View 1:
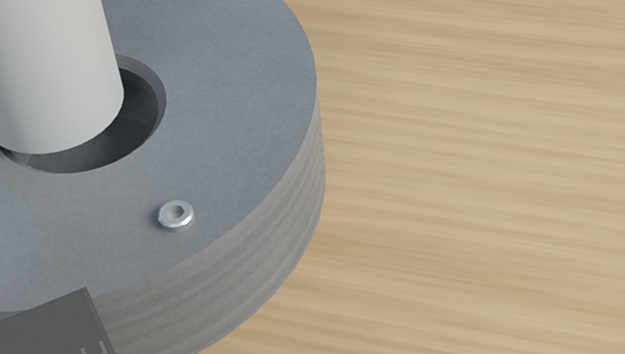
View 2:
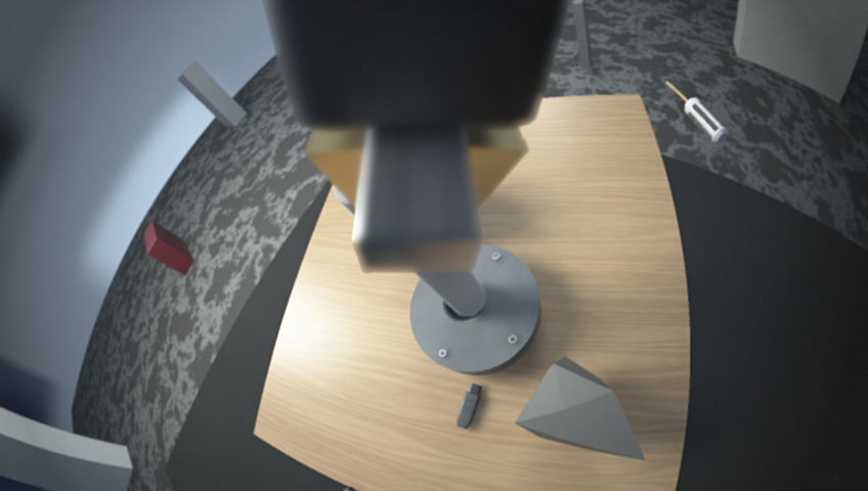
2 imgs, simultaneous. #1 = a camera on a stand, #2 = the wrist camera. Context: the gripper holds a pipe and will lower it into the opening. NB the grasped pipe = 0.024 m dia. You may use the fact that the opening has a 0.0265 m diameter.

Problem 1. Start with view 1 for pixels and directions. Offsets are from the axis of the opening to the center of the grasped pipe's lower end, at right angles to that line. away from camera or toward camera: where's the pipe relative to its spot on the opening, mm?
away from camera, 1.4 mm

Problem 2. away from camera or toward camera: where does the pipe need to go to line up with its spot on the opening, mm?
toward camera, 1.4 mm

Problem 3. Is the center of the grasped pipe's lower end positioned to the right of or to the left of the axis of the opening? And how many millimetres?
3.9 mm left
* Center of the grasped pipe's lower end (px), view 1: (52, 102)
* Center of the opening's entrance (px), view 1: (79, 110)
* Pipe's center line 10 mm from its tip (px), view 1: (38, 57)
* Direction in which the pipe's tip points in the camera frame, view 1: [0.08, 0.69, 0.72]
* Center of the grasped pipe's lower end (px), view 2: (468, 299)
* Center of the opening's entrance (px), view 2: (463, 301)
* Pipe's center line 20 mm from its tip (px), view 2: (459, 288)
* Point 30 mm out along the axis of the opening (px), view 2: (449, 285)
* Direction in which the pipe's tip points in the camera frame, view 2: [0.38, 0.46, 0.80]
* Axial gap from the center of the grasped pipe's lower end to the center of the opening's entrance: 2.0 mm
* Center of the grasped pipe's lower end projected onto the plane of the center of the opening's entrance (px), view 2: (469, 300)
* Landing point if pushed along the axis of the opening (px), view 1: (55, 111)
